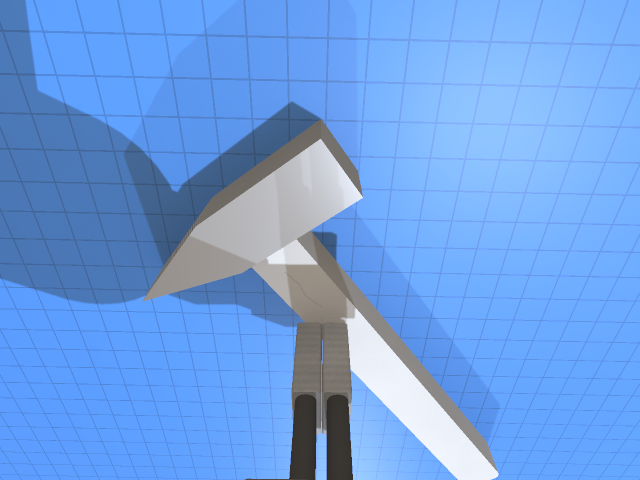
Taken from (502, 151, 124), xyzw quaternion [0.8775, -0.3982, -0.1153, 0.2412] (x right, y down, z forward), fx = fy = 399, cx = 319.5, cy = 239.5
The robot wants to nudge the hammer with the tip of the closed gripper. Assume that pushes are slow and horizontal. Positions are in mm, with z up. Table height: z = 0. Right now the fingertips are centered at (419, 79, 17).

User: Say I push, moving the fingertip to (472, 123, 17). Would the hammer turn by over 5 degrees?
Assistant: Yes

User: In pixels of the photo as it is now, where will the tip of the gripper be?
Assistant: (330, 169)

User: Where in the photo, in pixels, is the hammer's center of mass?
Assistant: (278, 238)
